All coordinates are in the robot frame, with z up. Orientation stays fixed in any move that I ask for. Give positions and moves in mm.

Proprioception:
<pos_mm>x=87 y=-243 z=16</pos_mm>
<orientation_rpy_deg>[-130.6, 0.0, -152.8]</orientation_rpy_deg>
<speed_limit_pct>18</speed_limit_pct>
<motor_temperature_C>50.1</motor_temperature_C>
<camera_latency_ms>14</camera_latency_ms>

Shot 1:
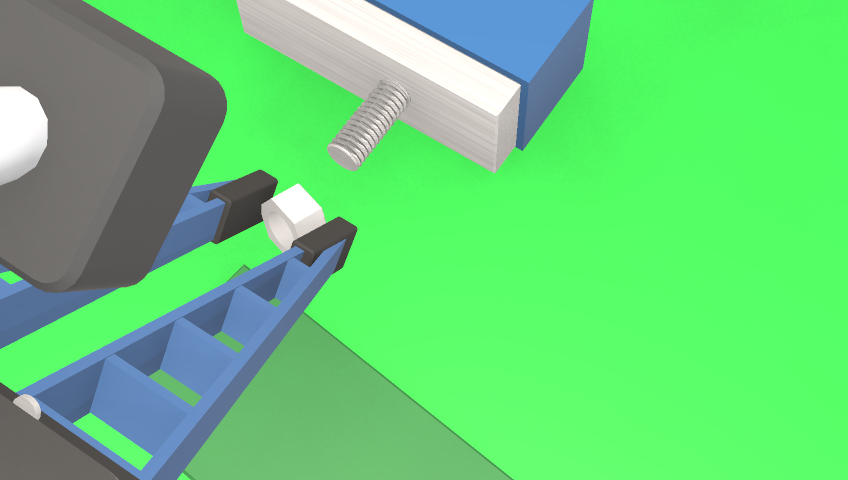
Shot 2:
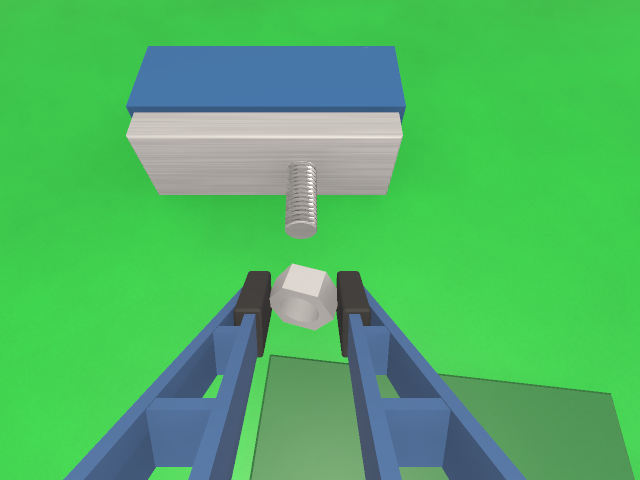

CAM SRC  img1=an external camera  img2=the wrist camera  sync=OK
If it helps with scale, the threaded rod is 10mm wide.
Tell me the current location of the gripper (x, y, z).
x=87 y=-243 z=16

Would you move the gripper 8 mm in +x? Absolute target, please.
x=95 y=-243 z=16

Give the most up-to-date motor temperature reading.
50.1 C
